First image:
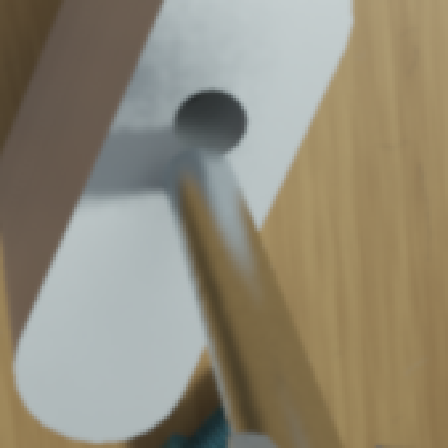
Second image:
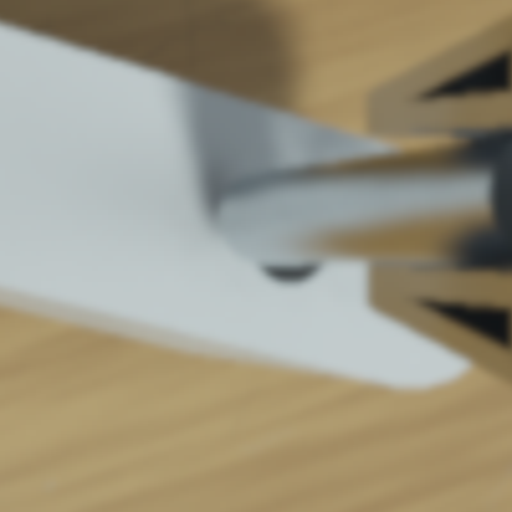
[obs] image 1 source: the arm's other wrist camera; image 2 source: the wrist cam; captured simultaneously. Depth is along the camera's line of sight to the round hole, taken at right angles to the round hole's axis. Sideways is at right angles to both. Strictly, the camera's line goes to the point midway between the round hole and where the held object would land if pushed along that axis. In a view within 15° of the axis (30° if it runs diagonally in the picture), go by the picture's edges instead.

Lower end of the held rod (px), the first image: (198, 178)
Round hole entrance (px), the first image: (210, 123)
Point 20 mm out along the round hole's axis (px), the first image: (268, 218)
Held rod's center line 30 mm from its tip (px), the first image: (274, 405)
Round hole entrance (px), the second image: (291, 236)
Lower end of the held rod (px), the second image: (262, 218)
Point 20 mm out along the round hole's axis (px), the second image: (411, 240)
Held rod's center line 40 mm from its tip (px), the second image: (461, 202)
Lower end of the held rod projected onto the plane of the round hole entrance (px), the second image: (242, 218)
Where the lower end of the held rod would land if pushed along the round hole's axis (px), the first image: (189, 161)
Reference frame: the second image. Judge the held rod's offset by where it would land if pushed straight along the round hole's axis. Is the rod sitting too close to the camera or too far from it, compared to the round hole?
Too close
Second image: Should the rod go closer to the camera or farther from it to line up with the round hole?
Farther
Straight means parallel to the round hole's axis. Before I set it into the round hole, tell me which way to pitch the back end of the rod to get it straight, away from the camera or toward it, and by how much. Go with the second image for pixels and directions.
Away from the camera by 8.7°
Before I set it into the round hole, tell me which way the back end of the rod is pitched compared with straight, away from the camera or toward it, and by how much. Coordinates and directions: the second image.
Toward the camera by 8.7°
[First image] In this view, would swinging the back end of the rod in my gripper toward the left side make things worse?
Yes
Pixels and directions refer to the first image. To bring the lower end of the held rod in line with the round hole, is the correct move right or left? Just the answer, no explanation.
Right
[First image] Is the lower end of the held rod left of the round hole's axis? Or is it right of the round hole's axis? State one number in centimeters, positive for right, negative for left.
-0.4
